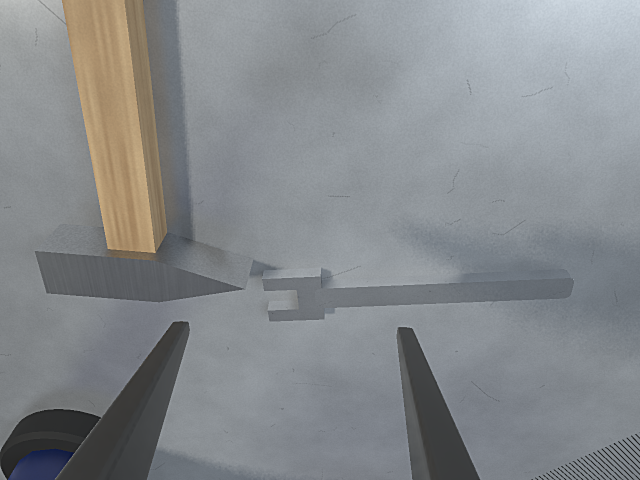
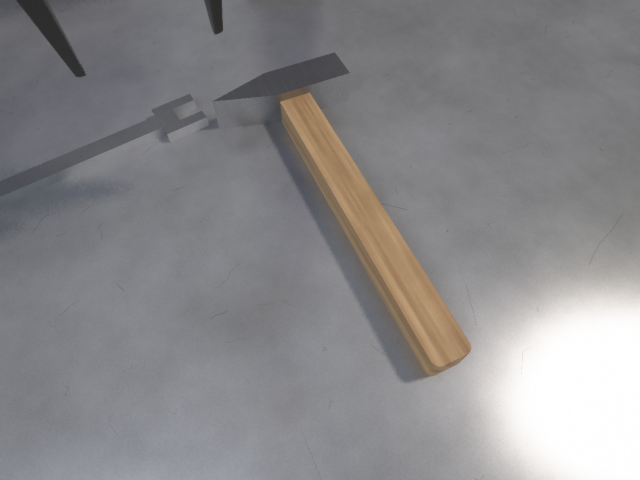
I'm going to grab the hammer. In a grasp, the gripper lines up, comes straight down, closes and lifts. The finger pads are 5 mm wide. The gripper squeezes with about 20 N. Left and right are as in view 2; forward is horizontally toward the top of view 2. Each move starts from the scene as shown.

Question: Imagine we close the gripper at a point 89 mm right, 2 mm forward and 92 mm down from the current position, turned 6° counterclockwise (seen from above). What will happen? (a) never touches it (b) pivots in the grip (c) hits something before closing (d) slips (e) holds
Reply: b

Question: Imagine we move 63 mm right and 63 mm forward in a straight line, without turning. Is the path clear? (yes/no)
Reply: yes

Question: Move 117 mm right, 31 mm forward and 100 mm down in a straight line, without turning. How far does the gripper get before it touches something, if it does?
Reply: About 133 mm

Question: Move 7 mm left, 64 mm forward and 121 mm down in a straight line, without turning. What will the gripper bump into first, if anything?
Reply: The hammer
